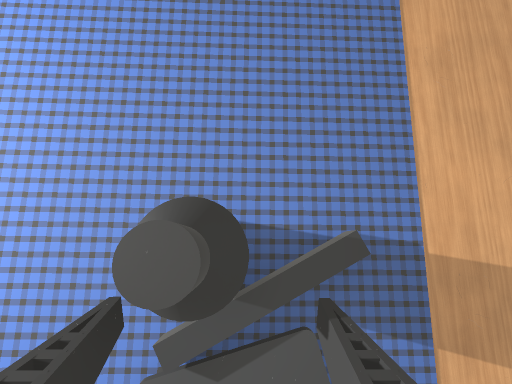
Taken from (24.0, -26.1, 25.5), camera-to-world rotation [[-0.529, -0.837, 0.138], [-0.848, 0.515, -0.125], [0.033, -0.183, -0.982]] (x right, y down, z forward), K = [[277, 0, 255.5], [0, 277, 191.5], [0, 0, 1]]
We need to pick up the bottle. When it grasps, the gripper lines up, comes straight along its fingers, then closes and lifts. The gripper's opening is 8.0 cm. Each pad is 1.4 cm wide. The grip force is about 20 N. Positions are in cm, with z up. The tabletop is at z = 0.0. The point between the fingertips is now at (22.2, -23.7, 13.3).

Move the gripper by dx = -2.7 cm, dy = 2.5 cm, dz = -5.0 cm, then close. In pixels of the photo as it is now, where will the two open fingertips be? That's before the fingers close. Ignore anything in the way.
(143, 359) and (285, 359)

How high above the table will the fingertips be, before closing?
8.3 cm

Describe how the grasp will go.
The fingers miss it, and close on air.

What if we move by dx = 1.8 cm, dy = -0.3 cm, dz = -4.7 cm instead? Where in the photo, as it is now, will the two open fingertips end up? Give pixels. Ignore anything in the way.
(148, 261) and (285, 262)

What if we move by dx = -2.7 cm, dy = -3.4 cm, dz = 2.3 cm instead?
(223, 345) and (461, 345)

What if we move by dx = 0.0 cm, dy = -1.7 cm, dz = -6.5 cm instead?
(191, 272) and (314, 273)

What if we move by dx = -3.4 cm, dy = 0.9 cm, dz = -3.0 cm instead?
(164, 368) and (325, 368)

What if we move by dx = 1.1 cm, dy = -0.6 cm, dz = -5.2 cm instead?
(161, 269) and (293, 271)

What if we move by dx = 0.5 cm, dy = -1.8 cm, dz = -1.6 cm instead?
(167, 273) and (334, 274)

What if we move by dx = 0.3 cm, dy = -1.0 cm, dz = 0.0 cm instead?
(140, 291) and (332, 292)

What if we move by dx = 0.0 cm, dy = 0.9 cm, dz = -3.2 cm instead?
(133, 308) and (288, 308)
